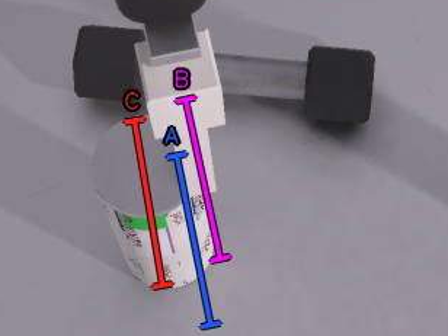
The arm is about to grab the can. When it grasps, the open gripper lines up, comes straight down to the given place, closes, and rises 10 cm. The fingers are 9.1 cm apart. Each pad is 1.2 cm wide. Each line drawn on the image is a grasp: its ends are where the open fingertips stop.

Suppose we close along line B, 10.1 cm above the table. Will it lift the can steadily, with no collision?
No.
